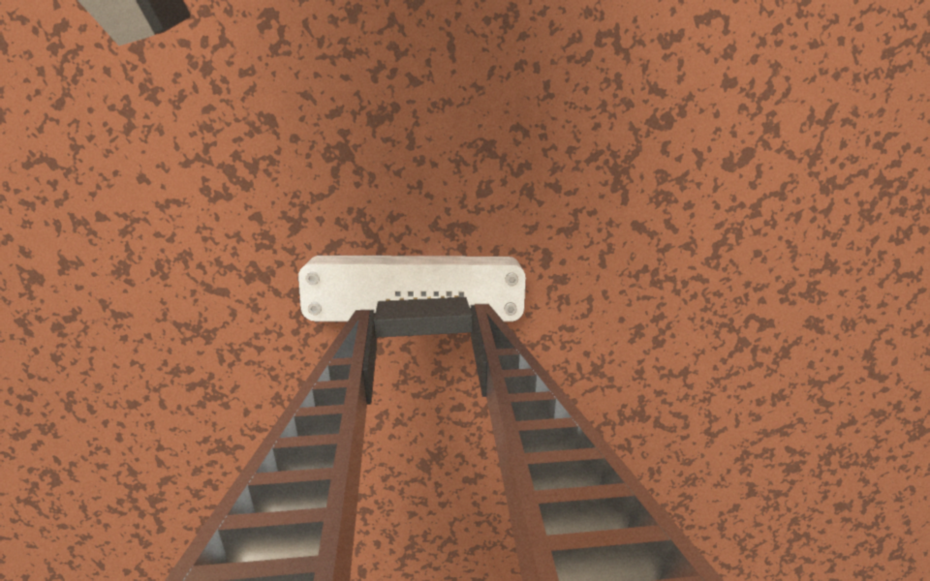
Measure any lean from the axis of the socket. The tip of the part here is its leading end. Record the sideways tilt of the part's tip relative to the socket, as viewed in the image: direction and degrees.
Left, 3°
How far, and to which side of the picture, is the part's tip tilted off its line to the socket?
3° to the left
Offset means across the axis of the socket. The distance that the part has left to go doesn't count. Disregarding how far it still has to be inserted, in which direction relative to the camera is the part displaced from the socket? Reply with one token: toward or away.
toward
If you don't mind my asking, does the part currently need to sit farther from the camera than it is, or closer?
farther
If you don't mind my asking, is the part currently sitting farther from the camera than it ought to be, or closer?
closer
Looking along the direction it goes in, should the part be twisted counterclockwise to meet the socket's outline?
No.
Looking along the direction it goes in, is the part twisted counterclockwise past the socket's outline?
Yes.
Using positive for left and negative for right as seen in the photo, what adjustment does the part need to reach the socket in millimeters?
-2.7 mm
